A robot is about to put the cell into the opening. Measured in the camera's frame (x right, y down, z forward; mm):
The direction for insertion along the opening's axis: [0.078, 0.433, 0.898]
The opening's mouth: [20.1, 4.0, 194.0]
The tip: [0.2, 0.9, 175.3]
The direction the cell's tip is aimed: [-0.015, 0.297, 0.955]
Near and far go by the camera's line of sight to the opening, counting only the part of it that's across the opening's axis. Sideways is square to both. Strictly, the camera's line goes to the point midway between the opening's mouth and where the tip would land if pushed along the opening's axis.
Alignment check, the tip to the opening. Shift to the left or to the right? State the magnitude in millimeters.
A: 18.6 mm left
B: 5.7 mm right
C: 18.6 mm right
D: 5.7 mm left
C

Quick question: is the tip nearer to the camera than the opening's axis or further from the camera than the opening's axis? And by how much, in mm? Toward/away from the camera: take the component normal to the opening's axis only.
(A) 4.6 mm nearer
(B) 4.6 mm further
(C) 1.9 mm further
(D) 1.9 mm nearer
A

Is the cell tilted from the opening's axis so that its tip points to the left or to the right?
Left

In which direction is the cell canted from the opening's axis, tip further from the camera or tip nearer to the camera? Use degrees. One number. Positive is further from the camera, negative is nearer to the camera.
+8.7
